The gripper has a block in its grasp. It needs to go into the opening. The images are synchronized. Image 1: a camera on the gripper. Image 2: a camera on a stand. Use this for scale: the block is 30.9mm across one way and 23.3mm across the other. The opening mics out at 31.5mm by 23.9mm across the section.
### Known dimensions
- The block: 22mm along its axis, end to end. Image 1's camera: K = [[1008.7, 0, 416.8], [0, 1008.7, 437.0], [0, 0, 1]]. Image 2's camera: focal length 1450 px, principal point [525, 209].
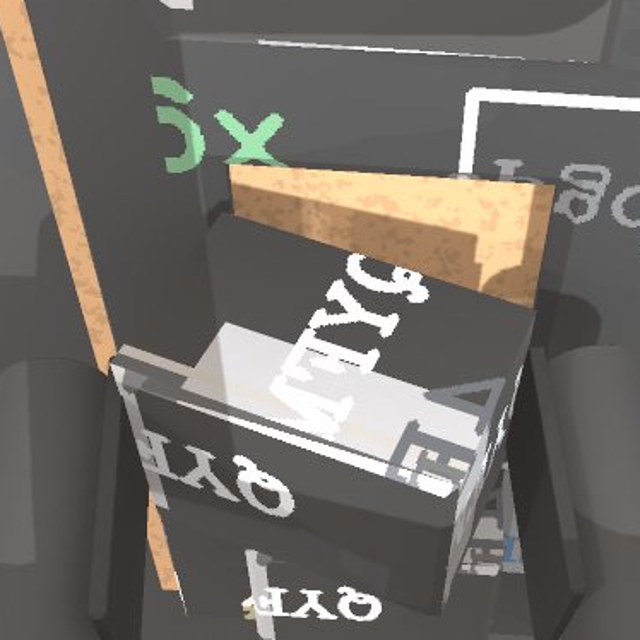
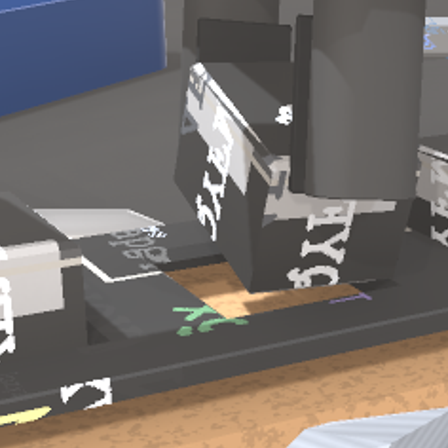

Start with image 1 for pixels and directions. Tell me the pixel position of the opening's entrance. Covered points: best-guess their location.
[387, 281]

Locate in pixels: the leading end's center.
[377, 336]

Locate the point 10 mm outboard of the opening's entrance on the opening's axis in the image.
[381, 351]

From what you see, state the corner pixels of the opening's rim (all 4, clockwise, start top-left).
[221, 174], [558, 196], [525, 370], [244, 352]

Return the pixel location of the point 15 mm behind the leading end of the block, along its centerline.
[314, 449]

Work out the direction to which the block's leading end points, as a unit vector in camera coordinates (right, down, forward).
[0.36, -0.75, 0.55]

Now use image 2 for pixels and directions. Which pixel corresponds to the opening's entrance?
[264, 269]

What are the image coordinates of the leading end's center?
[280, 232]

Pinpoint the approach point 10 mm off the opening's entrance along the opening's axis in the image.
[262, 206]

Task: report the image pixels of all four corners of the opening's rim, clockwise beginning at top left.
[152, 255], [291, 232], [383, 283], [233, 312]

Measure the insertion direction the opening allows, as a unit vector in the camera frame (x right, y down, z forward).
[-0.02, 0.96, 0.27]

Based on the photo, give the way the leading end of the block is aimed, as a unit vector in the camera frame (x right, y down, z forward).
[-0.25, 0.85, 0.47]

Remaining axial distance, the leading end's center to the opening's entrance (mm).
5.5 mm

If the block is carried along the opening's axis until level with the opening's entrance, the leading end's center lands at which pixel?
[281, 267]

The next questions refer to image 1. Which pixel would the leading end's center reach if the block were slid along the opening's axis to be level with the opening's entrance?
[380, 298]

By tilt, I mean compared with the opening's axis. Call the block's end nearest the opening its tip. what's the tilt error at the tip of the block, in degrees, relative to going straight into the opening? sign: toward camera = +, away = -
+5°

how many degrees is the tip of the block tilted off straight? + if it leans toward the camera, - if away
+5°

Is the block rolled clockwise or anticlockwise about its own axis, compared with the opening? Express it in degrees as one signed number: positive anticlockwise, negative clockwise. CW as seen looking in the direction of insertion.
-1

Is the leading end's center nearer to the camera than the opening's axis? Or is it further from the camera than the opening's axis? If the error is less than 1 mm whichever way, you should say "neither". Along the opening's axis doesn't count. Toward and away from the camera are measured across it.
Further

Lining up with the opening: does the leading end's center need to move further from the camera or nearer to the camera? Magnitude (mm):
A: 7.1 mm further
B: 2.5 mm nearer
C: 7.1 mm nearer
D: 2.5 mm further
B
